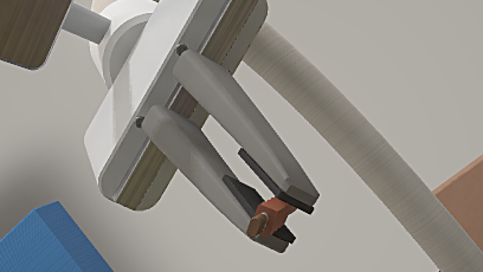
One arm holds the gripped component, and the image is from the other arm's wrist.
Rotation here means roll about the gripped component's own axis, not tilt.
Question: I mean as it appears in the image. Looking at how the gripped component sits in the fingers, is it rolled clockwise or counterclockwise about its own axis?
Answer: Counterclockwise
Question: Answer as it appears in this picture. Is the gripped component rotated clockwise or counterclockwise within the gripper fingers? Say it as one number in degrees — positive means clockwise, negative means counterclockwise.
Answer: -11
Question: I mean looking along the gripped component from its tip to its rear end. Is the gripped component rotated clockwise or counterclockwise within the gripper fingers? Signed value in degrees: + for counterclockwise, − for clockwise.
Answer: 11
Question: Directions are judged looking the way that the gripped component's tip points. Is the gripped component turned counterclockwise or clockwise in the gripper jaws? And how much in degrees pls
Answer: Clockwise, 11°
